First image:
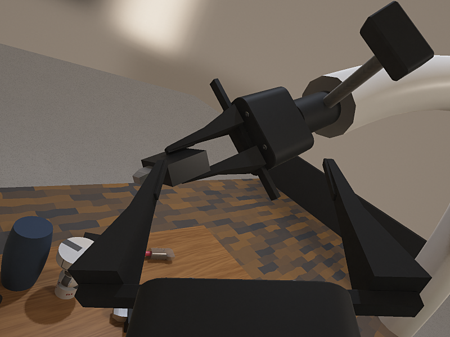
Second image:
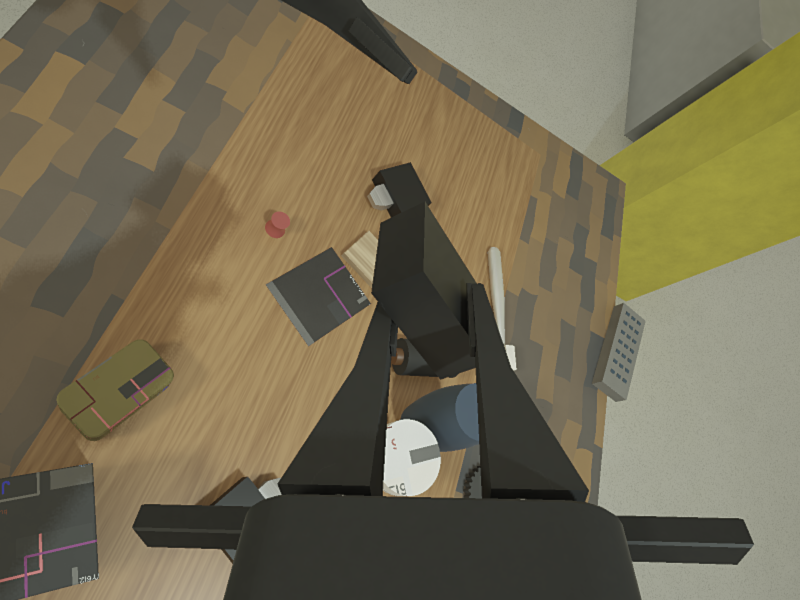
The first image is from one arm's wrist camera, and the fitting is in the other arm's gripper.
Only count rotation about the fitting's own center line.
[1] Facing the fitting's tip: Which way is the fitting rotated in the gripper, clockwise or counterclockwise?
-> clockwise
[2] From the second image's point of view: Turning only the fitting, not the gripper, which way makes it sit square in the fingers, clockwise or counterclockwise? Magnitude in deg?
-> clockwise, 28°
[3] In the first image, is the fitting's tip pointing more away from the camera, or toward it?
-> toward
